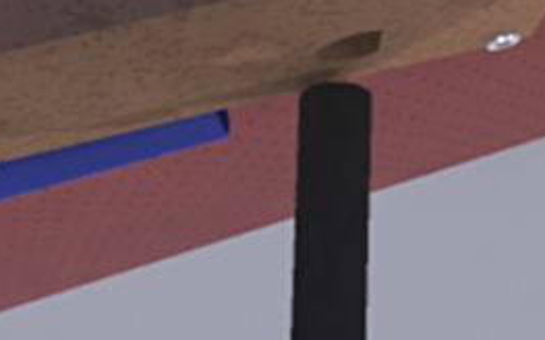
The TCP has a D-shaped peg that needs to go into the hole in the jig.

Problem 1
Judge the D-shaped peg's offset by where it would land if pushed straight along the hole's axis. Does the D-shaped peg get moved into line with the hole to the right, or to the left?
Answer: right

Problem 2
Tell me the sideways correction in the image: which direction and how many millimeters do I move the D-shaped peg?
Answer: Right, 3.3 mm

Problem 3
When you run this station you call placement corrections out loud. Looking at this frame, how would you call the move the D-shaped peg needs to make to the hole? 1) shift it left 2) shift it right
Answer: 2

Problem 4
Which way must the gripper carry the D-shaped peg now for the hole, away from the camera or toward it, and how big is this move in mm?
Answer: Toward the camera, 9.8 mm.

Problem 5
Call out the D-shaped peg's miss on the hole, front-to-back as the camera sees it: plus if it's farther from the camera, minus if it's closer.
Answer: +9.8 mm

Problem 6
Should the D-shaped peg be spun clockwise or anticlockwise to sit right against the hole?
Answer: anticlockwise

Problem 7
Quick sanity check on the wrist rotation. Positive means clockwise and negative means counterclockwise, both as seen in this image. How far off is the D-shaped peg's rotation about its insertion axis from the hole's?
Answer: 25°

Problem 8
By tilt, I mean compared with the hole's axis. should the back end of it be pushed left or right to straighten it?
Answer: right

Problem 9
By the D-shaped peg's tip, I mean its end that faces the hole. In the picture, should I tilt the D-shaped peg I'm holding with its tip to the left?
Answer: Yes

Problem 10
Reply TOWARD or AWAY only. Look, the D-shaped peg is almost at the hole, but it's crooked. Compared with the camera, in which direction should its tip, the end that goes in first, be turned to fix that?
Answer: TOWARD

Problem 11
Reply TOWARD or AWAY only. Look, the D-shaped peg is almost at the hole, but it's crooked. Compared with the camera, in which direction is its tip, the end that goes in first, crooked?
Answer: AWAY
